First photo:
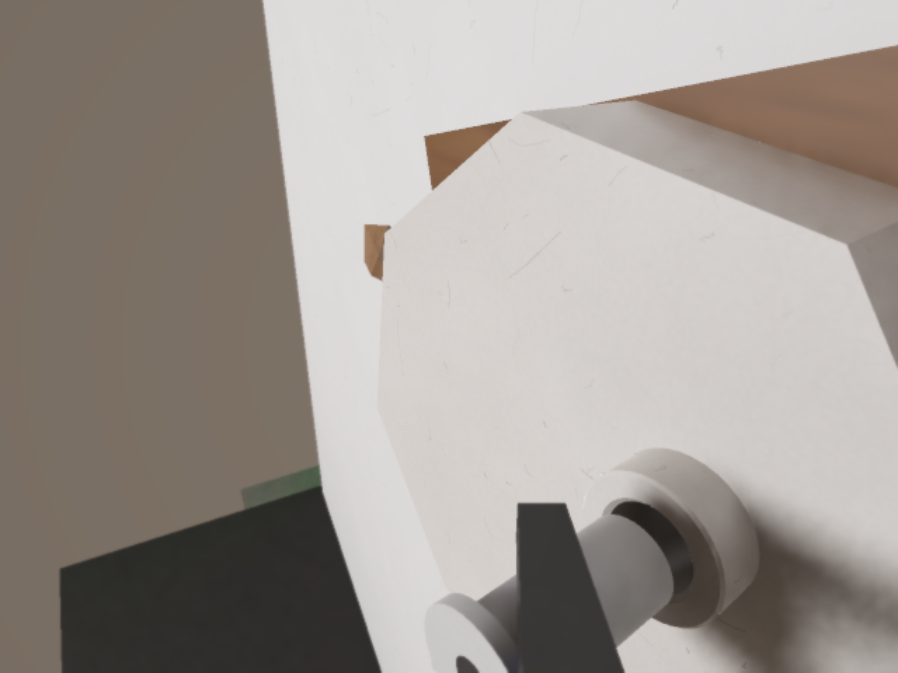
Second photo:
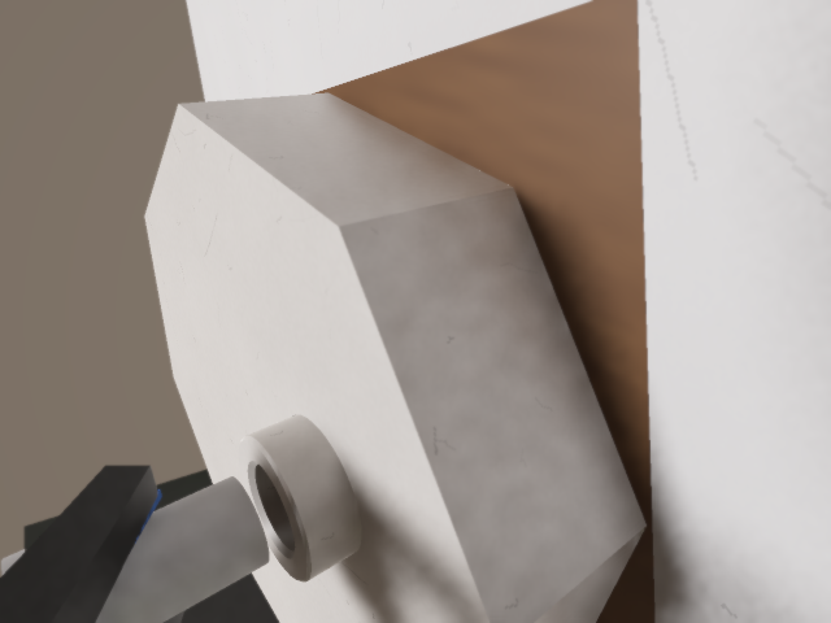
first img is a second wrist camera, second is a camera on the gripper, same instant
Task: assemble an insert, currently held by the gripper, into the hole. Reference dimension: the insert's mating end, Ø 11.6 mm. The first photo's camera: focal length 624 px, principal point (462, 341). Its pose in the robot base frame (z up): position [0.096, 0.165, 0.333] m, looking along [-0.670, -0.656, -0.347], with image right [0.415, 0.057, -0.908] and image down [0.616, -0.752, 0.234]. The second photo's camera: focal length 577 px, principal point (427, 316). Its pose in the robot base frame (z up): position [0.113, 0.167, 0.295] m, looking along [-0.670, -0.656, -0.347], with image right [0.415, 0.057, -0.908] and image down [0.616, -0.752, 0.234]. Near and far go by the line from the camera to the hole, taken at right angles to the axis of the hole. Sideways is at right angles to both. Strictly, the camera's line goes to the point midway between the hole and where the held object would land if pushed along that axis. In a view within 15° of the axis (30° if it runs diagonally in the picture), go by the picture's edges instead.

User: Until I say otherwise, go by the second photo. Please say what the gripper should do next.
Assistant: It's lined up and straight, so push it straight in.
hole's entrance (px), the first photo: (644, 550)
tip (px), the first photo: (629, 561)
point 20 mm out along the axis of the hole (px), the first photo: (522, 644)
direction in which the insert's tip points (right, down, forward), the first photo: [0.78, -0.28, 0.56]
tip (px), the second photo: (248, 519)
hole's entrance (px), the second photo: (270, 509)
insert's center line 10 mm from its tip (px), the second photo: (165, 561)
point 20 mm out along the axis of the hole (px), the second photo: (98, 596)
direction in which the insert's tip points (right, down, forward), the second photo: [0.78, -0.28, 0.56]
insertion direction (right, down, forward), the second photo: [0.78, -0.28, 0.56]
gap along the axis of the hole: 2.9 mm
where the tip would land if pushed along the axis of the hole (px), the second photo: (269, 508)
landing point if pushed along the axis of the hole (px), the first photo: (644, 549)
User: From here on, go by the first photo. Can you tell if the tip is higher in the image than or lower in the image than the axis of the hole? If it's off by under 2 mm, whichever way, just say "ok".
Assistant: ok
